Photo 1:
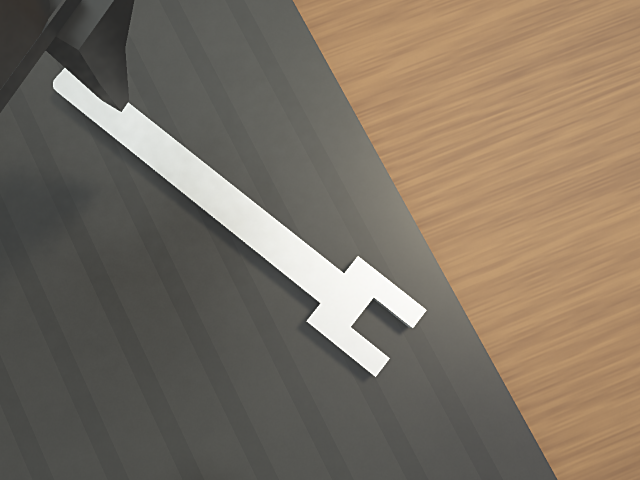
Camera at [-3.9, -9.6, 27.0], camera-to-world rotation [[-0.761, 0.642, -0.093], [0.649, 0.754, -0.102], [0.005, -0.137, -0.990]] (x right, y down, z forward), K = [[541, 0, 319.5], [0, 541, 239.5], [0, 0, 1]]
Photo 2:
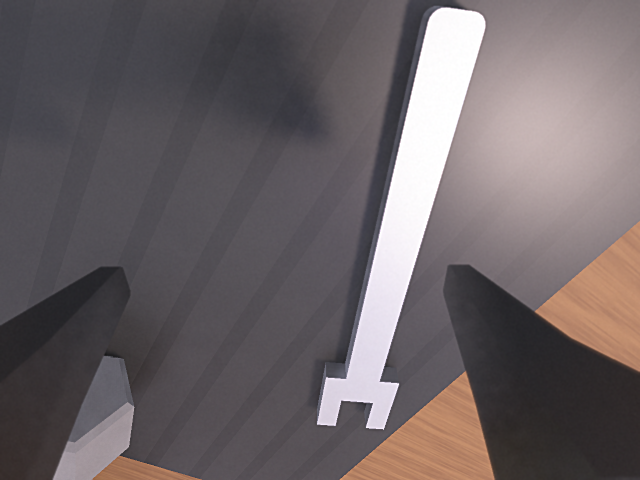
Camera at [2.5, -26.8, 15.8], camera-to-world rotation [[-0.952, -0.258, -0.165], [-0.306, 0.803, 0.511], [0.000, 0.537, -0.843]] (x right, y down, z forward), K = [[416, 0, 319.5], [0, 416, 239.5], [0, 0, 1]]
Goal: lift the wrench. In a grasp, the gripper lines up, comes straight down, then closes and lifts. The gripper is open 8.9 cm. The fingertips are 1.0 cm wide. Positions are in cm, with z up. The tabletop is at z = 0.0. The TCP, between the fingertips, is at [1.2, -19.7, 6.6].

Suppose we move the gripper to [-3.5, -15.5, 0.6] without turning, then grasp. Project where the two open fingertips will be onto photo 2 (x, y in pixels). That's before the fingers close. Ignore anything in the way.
[273, 292] and [462, 291]

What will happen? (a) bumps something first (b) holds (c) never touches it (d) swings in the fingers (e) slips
b

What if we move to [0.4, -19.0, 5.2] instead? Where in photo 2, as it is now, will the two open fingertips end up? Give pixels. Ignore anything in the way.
[169, 276] and [447, 275]

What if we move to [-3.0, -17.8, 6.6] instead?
[257, 356] and [536, 354]

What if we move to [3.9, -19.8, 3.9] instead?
[75, 206] and [351, 205]

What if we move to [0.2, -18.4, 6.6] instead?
[159, 321] and [456, 320]
